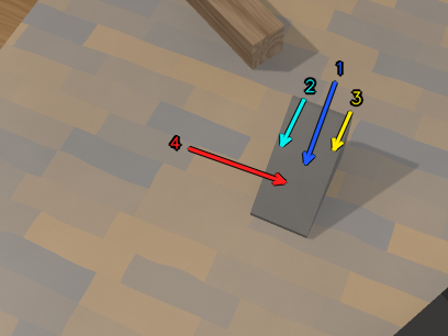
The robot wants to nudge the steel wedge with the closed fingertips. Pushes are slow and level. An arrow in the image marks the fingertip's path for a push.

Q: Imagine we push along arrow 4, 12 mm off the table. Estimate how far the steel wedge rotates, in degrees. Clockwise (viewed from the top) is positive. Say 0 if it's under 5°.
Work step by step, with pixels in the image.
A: The push goes from [189, 148] to [283, 181].
In the image, it goes mostly right.
The center of mass is at [304, 160].
The push's line passes below the center of mass.
Pushing right, below the center of mass, turns it counterclockwise.
Answer: -30
